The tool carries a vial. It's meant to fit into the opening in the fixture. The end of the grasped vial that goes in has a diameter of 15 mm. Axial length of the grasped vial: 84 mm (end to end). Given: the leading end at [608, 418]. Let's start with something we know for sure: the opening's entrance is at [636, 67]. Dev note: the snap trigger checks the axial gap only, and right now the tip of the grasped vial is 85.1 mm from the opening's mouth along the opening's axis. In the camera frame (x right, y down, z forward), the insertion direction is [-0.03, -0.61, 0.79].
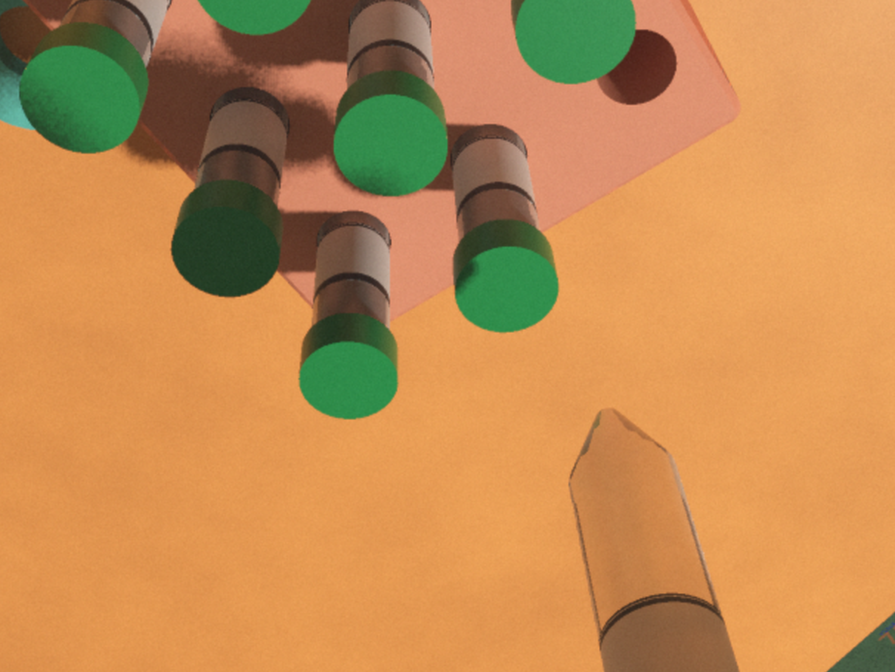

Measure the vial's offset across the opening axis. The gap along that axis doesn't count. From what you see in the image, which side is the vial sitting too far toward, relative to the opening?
The left
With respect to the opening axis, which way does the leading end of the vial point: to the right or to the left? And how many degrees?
Left, 1°
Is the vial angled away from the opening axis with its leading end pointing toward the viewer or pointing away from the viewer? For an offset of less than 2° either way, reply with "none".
none
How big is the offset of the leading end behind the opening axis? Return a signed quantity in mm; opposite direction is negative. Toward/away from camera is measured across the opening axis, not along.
10
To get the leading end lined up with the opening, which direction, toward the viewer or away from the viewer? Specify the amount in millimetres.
Toward, 10 mm
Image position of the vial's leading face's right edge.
[620, 414]
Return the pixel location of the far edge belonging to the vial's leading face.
[611, 427]
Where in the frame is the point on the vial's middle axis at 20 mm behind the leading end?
[631, 512]
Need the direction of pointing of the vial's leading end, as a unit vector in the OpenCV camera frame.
[-0.04, -0.58, 0.81]
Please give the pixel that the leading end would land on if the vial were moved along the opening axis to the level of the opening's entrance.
[547, 142]
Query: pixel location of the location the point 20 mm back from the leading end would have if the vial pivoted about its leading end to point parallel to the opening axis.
[629, 515]
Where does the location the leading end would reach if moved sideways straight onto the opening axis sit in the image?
[734, 329]
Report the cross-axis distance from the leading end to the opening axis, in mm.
23 mm
